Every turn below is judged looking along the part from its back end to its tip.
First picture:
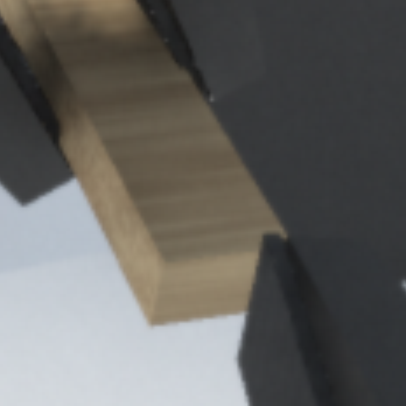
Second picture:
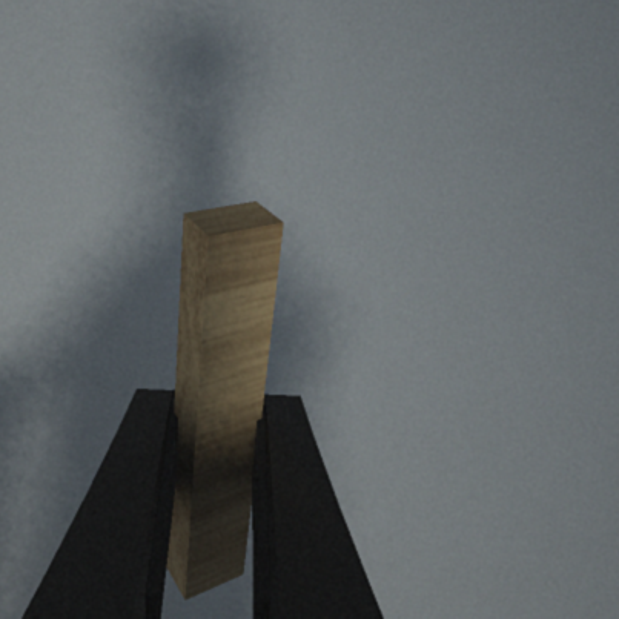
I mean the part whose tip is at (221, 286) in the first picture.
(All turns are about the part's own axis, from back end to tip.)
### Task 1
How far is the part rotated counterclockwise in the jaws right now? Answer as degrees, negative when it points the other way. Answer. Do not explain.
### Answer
30

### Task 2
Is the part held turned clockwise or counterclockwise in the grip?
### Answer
counterclockwise
